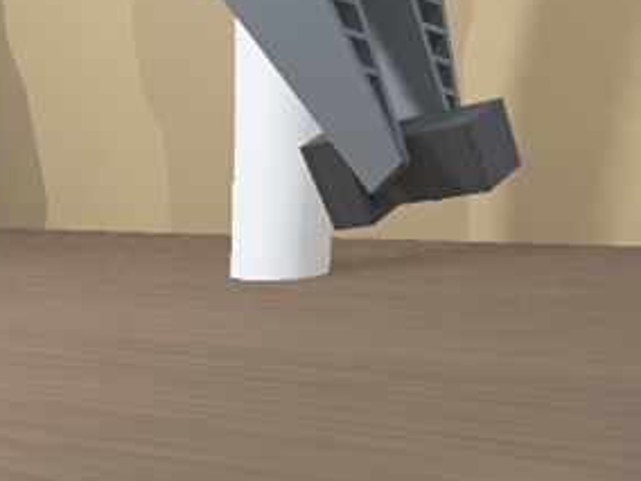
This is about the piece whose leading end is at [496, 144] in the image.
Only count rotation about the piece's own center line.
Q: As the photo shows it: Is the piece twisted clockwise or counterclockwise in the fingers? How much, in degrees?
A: 28° counterclockwise
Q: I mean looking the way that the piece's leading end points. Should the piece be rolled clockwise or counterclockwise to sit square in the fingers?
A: Counterclockwise
